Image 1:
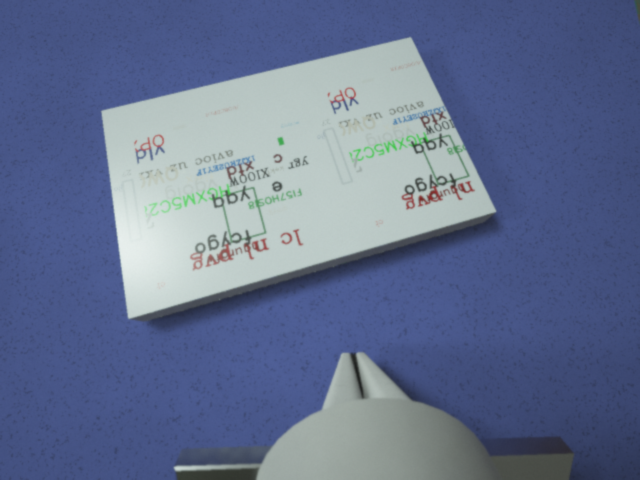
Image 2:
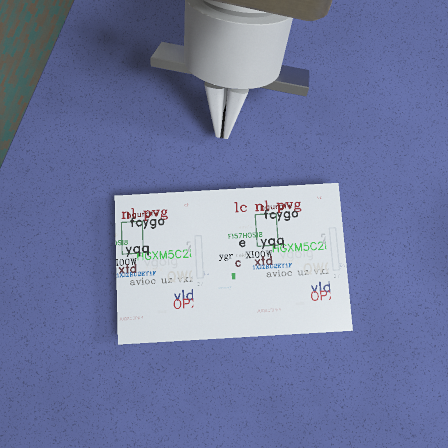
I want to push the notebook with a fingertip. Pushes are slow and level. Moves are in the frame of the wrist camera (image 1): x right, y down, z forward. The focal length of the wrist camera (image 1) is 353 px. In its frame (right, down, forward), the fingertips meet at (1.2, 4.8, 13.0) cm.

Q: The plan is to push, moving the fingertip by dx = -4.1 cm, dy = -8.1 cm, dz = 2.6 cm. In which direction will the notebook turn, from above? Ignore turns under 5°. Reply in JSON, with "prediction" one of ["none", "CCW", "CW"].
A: {"prediction": "CW"}

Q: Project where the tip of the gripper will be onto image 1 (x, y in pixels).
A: (255, 165)

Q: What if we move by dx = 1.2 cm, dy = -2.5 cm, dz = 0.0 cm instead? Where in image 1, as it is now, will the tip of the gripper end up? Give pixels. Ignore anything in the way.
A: (384, 304)
